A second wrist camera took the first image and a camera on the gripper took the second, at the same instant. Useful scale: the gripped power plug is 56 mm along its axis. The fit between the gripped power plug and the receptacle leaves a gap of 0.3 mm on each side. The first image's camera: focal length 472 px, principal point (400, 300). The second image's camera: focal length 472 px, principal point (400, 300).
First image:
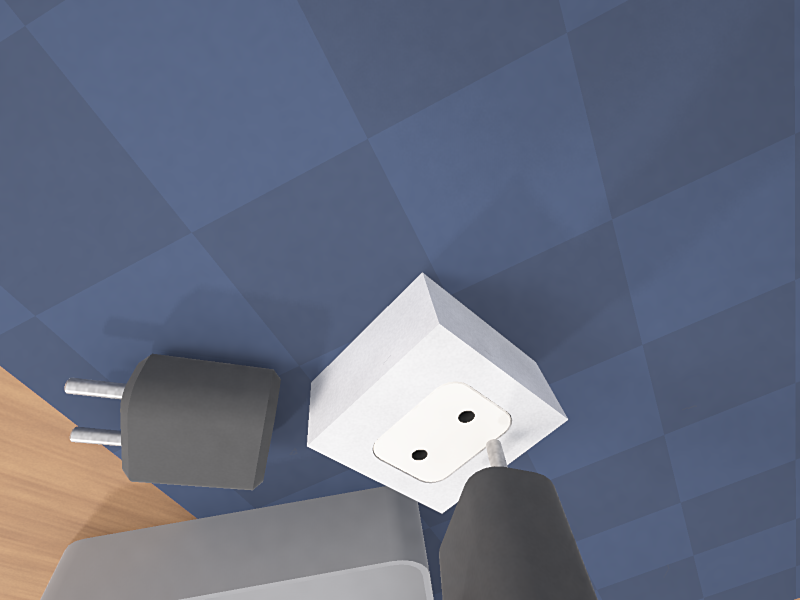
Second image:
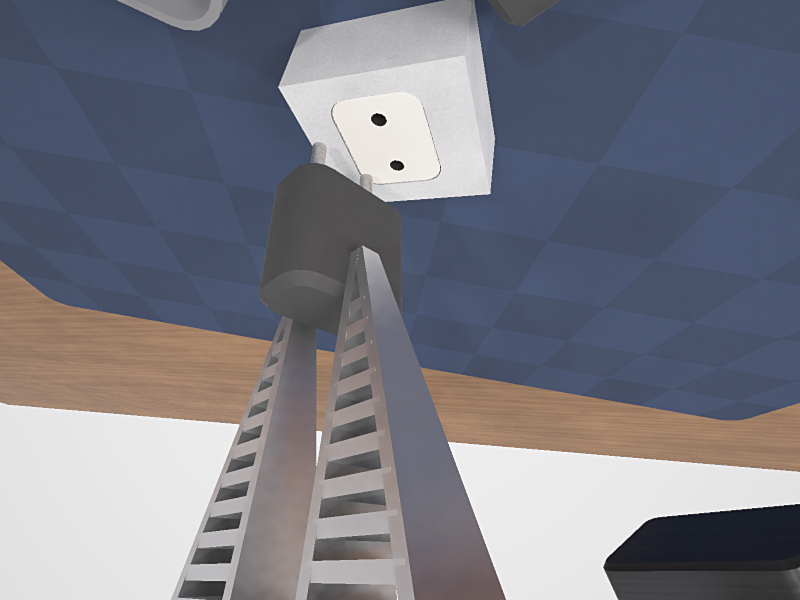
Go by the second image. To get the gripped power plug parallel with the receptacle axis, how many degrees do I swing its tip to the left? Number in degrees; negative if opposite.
-8
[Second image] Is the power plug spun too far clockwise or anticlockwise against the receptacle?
anticlockwise
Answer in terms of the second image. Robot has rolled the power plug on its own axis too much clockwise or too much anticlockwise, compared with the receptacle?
anticlockwise
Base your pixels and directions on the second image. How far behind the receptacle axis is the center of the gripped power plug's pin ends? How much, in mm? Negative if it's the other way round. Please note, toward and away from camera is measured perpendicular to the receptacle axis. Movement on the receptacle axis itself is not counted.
8.2
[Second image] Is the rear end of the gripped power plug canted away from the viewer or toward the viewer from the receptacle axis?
toward
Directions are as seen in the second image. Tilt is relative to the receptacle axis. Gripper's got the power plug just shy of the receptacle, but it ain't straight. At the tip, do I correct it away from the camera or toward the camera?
Toward
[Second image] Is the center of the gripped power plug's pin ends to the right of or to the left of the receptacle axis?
left
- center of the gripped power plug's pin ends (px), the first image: (483, 468)
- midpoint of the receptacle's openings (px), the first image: (442, 436)
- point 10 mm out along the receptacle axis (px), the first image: (449, 464)
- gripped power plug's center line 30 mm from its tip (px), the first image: (503, 565)
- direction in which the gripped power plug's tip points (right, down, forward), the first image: [0.00, -0.42, 0.91]
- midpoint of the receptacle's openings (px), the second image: (388, 143)
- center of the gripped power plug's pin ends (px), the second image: (343, 162)
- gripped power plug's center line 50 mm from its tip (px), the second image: (334, 296)
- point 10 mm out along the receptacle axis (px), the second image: (383, 167)
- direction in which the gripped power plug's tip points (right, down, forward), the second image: [-0.01, -0.87, 0.50]
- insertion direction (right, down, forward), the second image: [0.15, -0.88, 0.46]
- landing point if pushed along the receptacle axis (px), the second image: (347, 150)
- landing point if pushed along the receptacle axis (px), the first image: (478, 454)
